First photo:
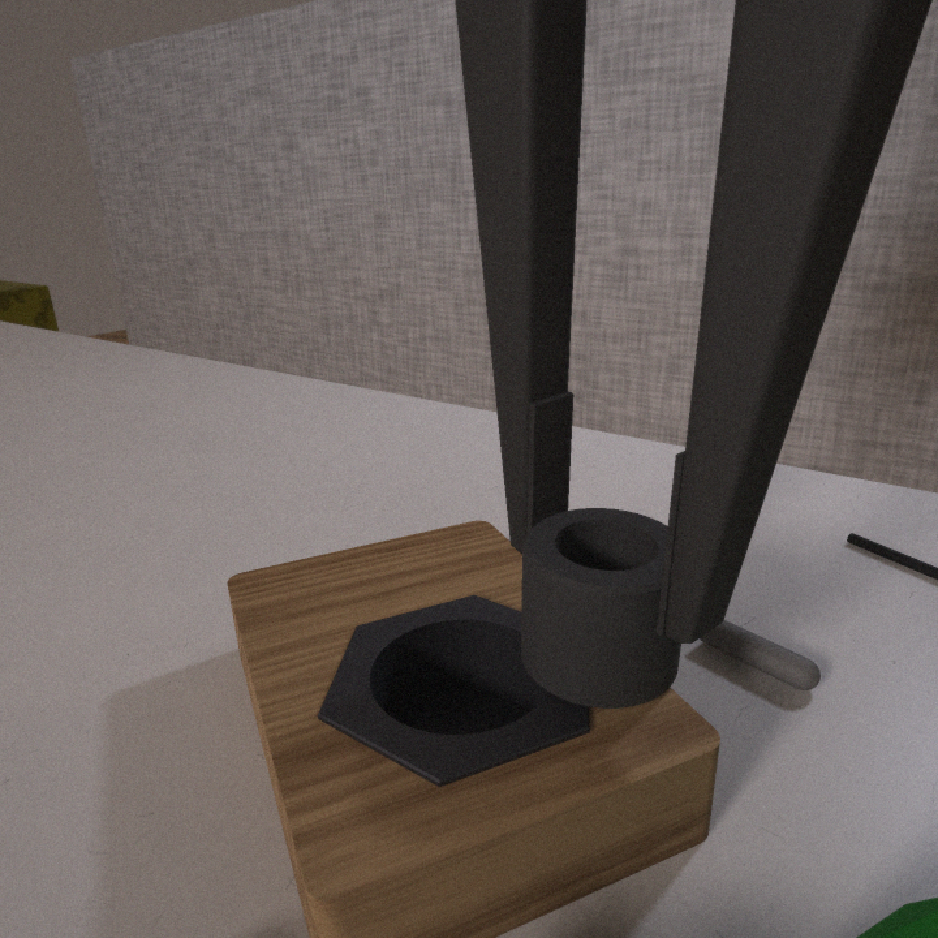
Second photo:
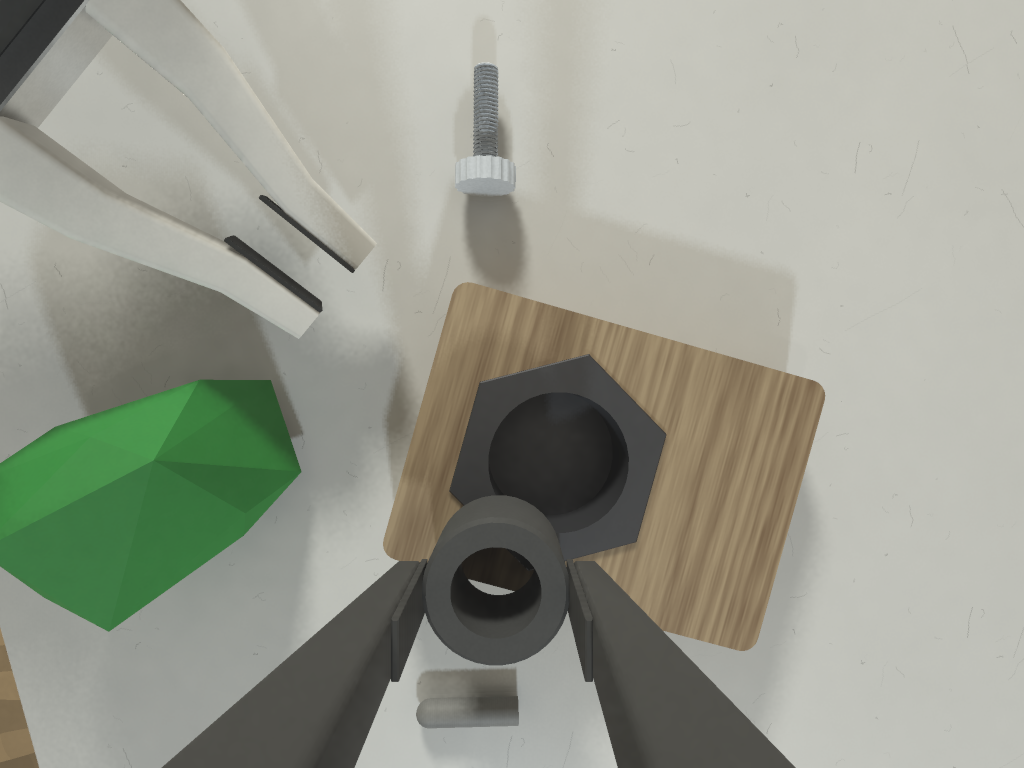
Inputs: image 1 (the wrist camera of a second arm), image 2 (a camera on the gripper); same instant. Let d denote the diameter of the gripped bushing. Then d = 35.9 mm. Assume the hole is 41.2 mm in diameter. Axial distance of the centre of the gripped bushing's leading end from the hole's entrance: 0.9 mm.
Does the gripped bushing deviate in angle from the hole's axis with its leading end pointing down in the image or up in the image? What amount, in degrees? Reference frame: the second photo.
down, 1°
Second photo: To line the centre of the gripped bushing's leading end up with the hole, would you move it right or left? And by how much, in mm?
right, 18 mm
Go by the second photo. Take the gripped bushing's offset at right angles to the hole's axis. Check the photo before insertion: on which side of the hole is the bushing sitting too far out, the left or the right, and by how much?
The left, 18 mm
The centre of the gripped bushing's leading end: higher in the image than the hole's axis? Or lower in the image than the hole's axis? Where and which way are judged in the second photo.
lower
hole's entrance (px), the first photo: (460,670)
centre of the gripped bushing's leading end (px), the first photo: (598,653)
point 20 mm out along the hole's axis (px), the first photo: (456,594)
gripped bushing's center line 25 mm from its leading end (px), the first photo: (605,560)
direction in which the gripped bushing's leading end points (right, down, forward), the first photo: [0.01, 0.91, 0.41]
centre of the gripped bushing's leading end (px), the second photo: (498,557)
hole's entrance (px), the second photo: (558,462)
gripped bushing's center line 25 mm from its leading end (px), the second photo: (496,586)
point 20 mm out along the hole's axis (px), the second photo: (568,474)
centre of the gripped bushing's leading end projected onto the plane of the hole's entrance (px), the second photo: (498,556)
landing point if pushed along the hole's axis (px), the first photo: (598,657)
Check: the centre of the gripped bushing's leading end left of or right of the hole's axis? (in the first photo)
right
